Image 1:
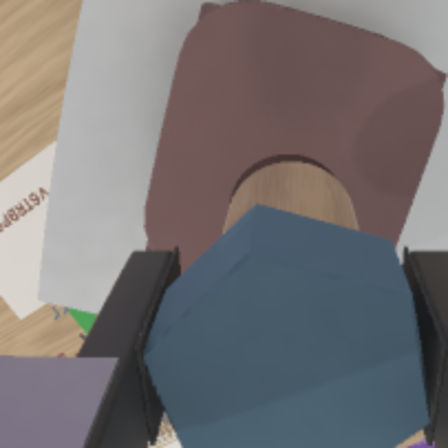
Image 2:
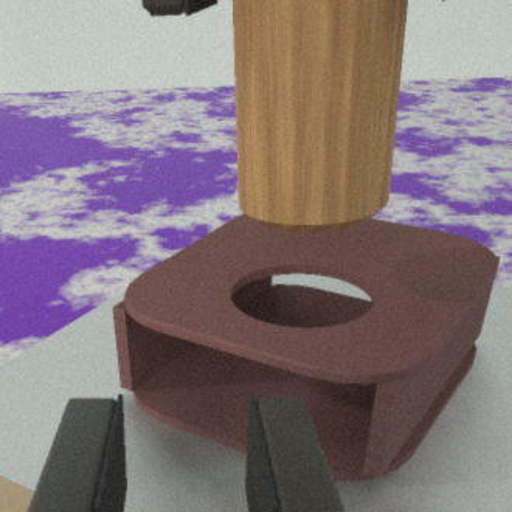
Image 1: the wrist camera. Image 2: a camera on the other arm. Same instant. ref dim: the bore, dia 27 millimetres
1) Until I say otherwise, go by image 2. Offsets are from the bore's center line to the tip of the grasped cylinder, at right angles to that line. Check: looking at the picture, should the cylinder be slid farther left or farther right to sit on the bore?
Farther left
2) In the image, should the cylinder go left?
Yes
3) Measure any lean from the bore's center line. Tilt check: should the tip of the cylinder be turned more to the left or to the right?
left
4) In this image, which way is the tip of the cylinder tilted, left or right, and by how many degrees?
Right, 3 degrees
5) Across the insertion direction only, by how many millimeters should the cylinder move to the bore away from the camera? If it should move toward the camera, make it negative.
-3.1 mm
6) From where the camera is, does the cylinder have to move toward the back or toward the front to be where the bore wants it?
front
